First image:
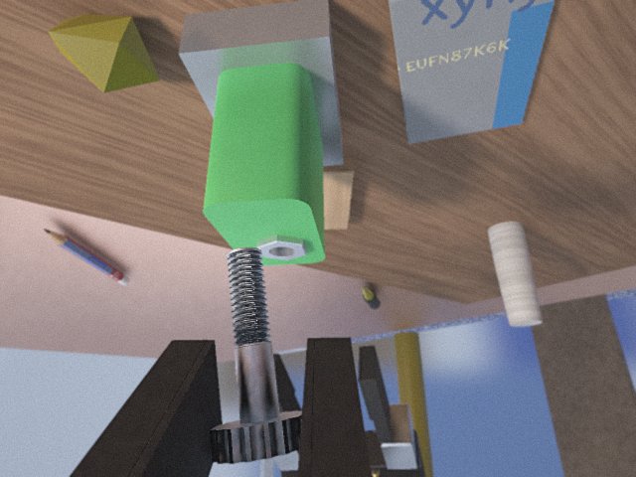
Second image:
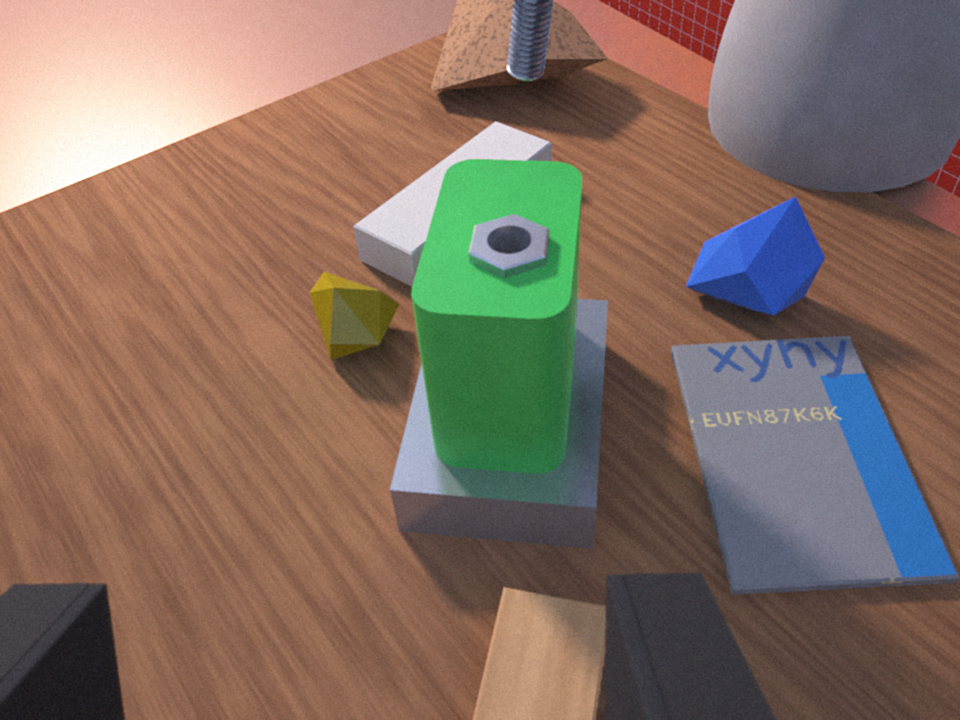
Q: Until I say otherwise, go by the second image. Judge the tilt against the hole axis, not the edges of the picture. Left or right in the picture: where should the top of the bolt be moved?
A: Left
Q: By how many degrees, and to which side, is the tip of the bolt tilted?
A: 6° to the left
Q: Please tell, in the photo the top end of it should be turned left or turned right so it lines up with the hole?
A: left
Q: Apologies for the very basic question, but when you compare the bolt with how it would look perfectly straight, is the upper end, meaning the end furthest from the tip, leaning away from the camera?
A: No
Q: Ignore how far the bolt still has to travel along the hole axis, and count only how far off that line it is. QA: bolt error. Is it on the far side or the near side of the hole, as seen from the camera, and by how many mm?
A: Far side, 38 mm
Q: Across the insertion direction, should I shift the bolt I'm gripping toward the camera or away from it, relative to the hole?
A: I should shift it toward the camera.
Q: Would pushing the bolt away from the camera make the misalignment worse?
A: Yes
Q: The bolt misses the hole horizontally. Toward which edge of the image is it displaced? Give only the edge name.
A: right
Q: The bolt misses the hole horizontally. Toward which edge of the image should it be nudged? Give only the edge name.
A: left
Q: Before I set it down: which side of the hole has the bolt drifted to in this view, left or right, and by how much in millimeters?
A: Right, 4 millimeters
